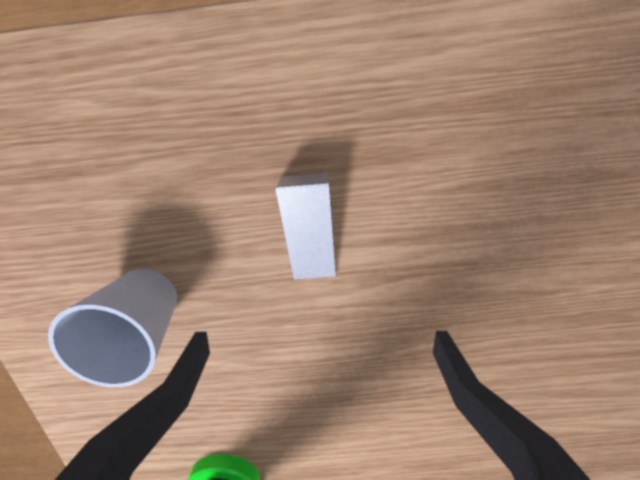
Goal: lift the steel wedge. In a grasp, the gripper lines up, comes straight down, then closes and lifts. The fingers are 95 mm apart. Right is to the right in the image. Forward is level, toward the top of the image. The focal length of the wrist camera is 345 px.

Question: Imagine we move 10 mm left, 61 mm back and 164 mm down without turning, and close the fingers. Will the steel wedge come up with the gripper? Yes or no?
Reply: No

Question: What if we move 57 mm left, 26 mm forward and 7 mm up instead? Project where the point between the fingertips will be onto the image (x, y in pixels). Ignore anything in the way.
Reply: [169, 299]

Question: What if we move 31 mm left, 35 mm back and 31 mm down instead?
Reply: [264, 354]

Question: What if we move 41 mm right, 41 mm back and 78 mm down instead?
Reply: [382, 313]

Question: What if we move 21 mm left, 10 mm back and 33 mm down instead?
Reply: [281, 315]
